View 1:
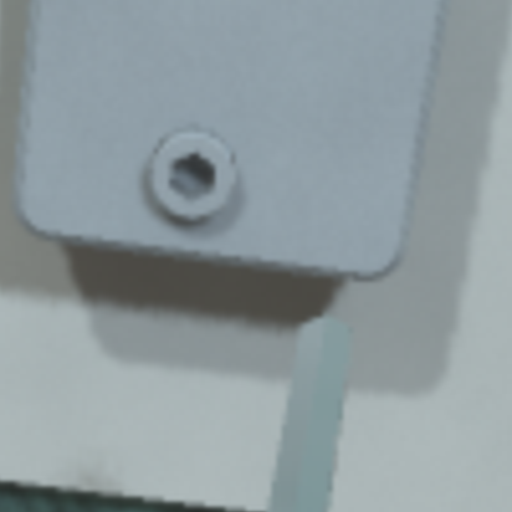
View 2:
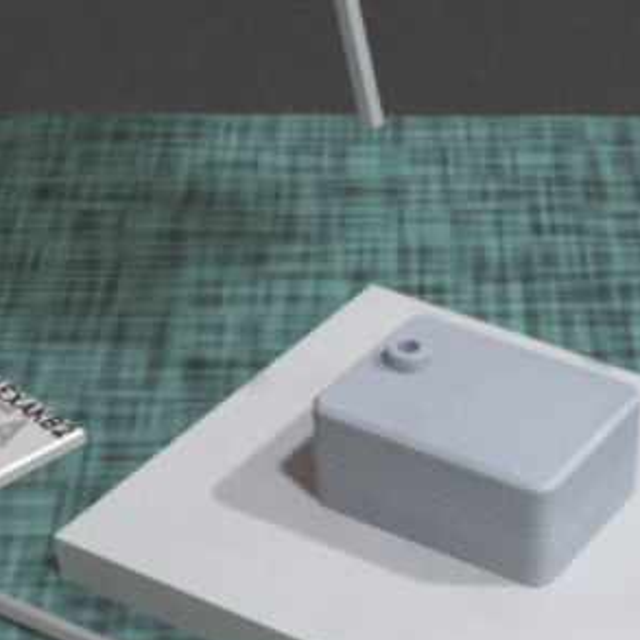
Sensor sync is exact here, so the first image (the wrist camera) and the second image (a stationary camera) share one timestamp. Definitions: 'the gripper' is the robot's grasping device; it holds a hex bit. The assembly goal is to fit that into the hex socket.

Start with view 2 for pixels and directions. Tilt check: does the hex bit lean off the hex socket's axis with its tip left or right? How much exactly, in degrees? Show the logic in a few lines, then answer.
Tip at [373, 126]
20 mm back along its center line: [350, 22]
If it were straight, that would be at [370, 28]
The difference has a component of 19.5 px left
At about 5.29 px/mm, that's 19.5 / 5.29 = 3.7 mm
Its tail end leans asin(3.7 / 20) = 11° that way, so its tip points right
Answer: right, 11°

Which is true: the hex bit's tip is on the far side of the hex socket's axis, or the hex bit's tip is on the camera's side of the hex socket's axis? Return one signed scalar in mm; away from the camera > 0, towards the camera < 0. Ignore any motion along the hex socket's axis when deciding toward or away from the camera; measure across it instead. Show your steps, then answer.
View 2: tip at [373, 126], hex socket at [408, 346]
View 1: tip at [326, 337], hex socket at [192, 177]
Let g be the gap along the axis, d the offset away from view 2's camera, and s the offset to the right in view 2
s ≈ -6.2 mm
In view 2 it looks 42.6 mm out along the axis: 0.84 g + 0.54 d = 42.6
In view 1 it looks 12.0 mm across the axis (right is positive): -0.87 d - 0.49 s = 12.0
Solving: g = 57.3 mm, d = -10.3 mm
Answer: -10.3

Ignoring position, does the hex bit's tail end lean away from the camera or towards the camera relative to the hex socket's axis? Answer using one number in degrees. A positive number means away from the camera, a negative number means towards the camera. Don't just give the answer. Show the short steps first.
If it were straight, the hex bit would be seen about 63° from end-on
It's seen about 77° from end-on
Its tail end leans 77 - 63 = 14° away from the camera, so its tip points towards the camera
Answer: +14
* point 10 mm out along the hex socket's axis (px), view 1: [191, 198]
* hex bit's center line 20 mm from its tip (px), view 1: [304, 475]
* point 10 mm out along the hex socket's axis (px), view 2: [407, 306]
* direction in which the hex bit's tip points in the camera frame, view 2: [0.17, 0.87, 0.47]
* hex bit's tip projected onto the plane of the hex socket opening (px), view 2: [380, 372]
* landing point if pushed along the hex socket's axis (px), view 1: [301, 186]

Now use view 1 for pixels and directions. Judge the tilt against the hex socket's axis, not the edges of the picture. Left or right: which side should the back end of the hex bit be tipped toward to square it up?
Right
